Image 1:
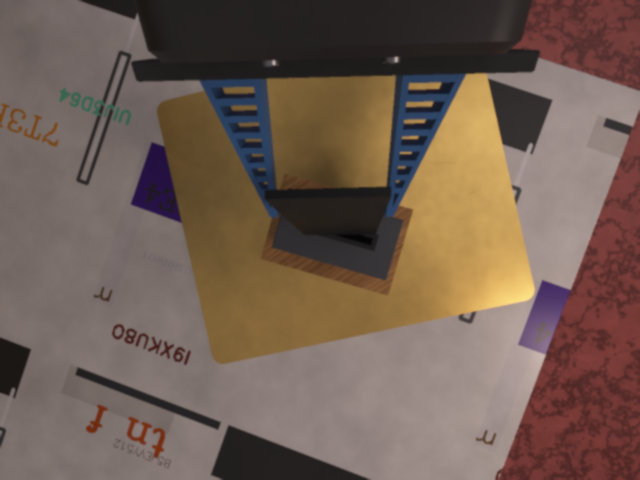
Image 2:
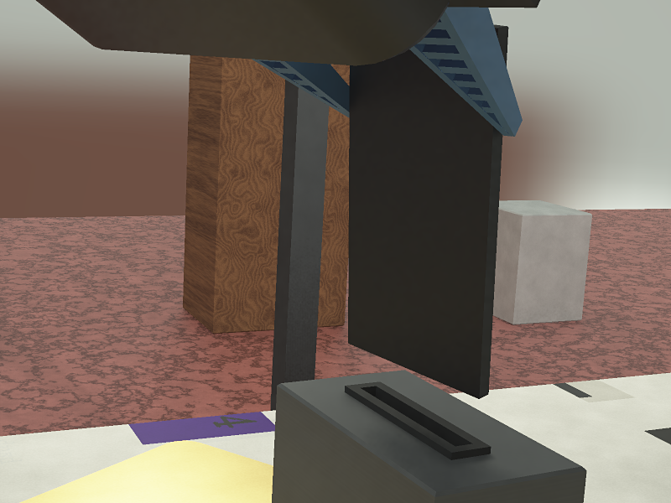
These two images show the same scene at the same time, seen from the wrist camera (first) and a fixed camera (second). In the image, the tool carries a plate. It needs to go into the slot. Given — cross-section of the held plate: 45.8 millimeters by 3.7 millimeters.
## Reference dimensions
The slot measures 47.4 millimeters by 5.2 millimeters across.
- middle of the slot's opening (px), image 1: [338, 232]
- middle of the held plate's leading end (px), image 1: [339, 231]
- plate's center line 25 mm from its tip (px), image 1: [337, 225]
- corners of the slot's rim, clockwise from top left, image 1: [306, 219], [373, 238], [371, 245], [304, 226]
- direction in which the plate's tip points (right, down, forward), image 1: [0.11, 0.13, 0.98]
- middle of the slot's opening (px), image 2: [412, 413]
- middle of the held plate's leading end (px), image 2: [414, 368]
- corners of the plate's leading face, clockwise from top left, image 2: [348, 343], [357, 340], [488, 395], [479, 399]
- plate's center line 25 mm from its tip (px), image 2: [417, 278]
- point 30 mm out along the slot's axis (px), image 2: [420, 302]
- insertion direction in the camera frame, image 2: [-0.05, 0.98, 0.19]
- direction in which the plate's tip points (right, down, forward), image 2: [0.00, 0.94, 0.33]
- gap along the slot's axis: 12 mm
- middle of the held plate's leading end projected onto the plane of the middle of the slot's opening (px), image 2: [411, 413]
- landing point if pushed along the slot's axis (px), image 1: [339, 232]
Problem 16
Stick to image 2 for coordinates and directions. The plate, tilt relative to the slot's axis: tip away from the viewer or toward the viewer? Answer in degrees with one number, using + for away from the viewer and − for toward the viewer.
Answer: 9
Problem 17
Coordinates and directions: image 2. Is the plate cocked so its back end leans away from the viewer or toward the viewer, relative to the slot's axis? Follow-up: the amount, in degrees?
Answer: 9° toward
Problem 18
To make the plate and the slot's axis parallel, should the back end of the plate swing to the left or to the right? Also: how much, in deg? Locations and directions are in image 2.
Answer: 2° right
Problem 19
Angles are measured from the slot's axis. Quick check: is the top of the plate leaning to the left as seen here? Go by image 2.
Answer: Yes.
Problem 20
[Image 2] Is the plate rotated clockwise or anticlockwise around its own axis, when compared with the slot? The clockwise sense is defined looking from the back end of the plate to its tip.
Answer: anticlockwise
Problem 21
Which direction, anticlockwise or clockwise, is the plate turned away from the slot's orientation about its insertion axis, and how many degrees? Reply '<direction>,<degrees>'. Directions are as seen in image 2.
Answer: anticlockwise,16
